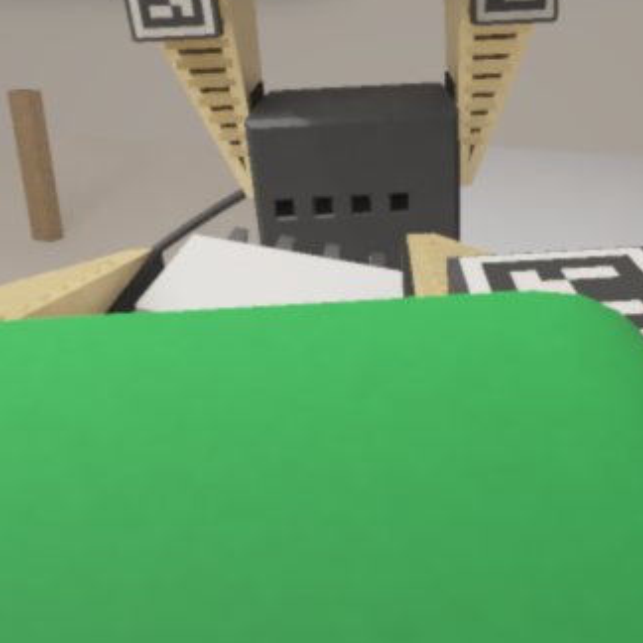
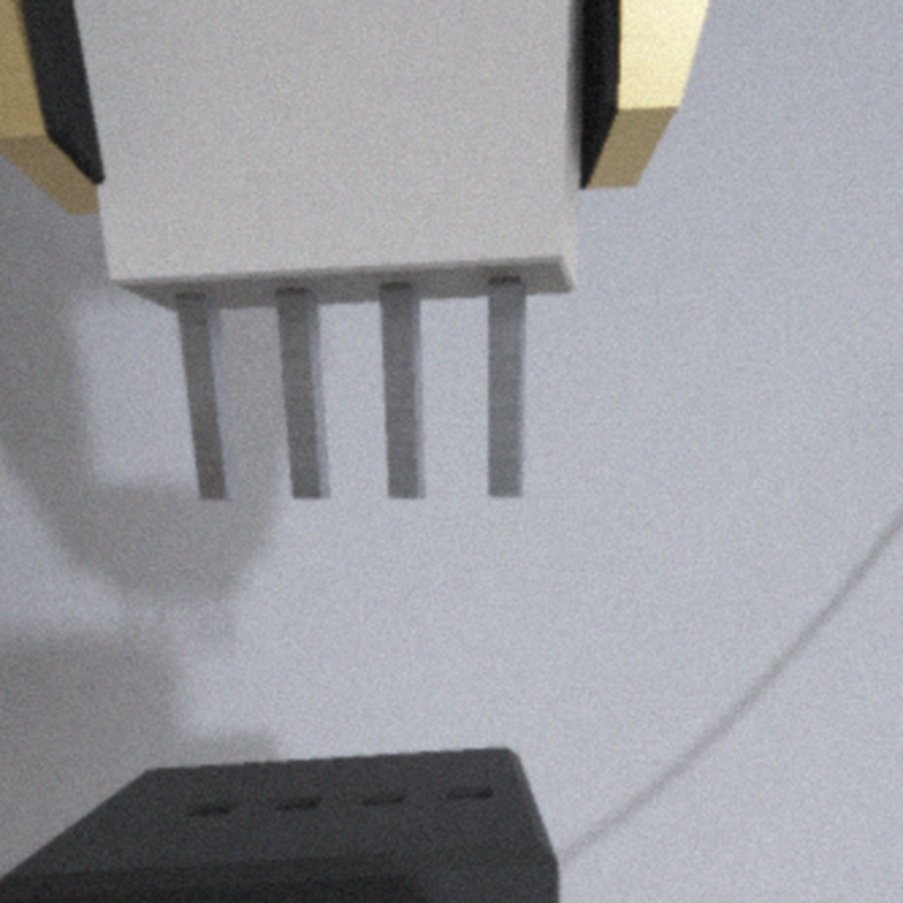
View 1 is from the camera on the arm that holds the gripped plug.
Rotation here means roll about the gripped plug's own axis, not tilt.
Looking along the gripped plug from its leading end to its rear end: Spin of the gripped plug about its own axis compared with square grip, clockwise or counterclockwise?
Counterclockwise

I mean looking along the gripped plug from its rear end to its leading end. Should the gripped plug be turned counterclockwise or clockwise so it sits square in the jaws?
Counterclockwise

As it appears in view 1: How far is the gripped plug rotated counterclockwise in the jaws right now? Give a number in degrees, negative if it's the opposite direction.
-13

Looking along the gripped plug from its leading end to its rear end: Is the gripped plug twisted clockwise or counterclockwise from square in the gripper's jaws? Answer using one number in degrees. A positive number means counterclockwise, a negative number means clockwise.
+13
